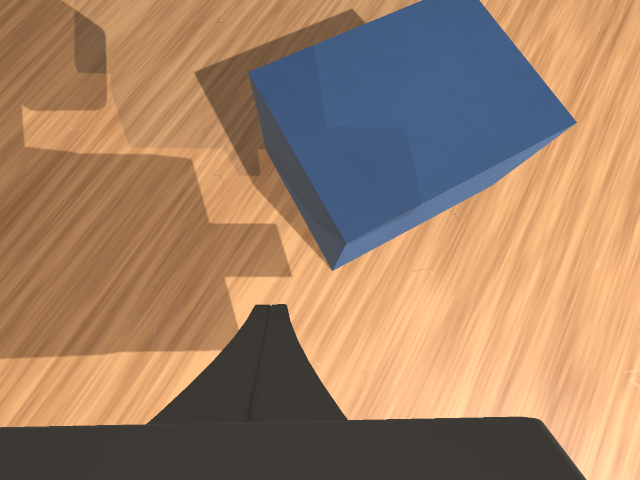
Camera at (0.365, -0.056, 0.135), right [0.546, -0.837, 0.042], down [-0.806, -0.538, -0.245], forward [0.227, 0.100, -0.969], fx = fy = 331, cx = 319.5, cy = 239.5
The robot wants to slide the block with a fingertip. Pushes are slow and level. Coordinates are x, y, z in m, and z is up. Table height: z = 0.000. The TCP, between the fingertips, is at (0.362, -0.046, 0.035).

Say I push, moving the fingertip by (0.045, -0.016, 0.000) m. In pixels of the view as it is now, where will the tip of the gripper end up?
(396, 222)

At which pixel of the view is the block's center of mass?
(392, 139)

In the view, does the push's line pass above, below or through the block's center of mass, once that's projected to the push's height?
Below it

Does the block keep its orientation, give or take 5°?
No.

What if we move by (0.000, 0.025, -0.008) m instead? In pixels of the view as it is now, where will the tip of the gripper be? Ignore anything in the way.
(211, 273)

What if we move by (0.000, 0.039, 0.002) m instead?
(163, 242)

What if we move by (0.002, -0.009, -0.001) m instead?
(300, 325)

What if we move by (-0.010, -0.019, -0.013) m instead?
(305, 376)
